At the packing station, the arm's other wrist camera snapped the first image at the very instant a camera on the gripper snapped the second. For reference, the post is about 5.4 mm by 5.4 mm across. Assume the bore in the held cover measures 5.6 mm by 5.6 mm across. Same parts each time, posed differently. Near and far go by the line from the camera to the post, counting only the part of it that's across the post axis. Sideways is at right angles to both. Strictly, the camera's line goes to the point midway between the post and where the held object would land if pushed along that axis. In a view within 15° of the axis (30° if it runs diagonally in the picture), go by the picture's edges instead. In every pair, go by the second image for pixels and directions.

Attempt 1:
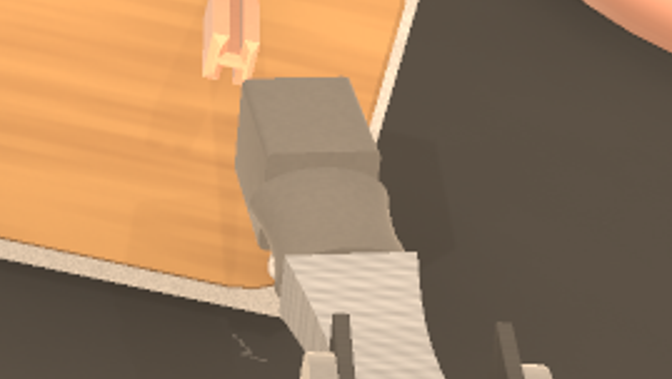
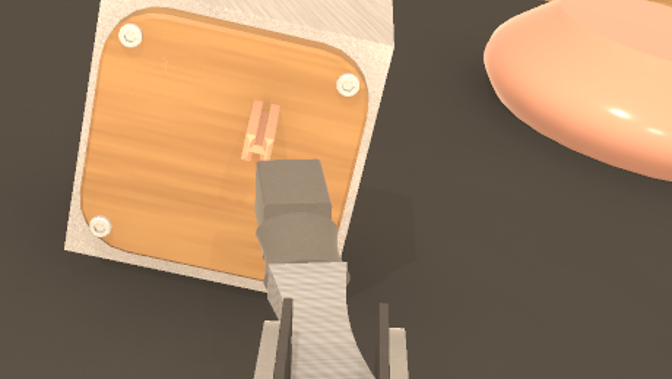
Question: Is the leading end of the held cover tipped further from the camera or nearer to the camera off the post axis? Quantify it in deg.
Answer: nearer, 6°

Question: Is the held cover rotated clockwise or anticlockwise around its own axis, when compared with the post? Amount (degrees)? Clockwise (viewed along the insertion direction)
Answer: anticlockwise, 10°

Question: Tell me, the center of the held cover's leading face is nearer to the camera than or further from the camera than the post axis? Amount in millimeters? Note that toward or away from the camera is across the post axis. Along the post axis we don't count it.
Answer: further, 0.7 mm
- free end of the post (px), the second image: [256, 151]
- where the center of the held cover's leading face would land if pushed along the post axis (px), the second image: [291, 161]
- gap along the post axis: 12.1 mm

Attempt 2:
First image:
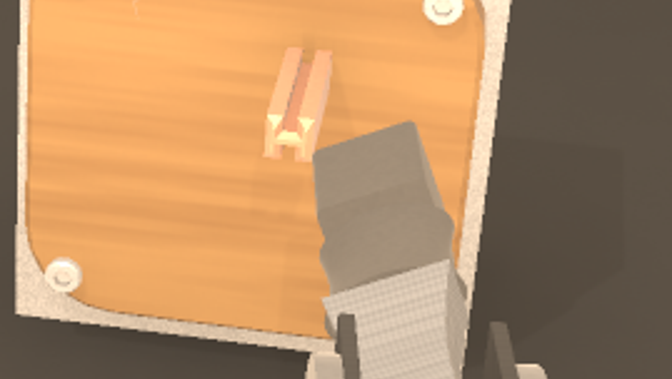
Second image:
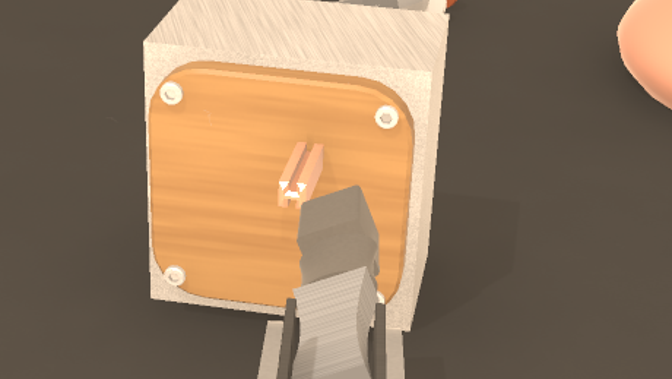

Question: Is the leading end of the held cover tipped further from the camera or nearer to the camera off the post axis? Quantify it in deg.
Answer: further, 5°

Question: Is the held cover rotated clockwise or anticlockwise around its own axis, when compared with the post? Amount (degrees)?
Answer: anticlockwise, 23°
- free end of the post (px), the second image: [291, 197]
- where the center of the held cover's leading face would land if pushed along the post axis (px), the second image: [346, 203]
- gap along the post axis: 7.3 mm

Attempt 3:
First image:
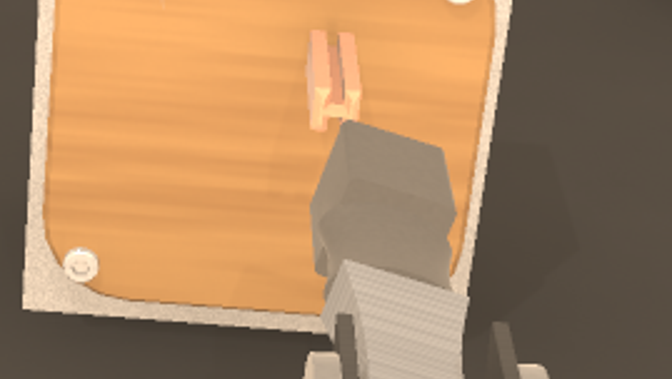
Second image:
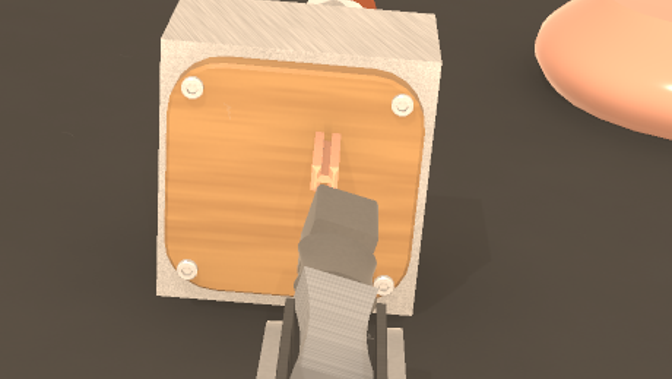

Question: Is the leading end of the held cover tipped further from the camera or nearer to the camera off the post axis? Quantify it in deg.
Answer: 0°

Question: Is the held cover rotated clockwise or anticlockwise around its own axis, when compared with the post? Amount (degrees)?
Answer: clockwise, 14°

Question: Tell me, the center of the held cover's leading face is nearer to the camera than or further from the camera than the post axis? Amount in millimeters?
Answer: nearer, 1.4 mm
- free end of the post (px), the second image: [324, 181]
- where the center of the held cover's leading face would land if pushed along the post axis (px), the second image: [341, 176]
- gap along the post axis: 20.7 mm
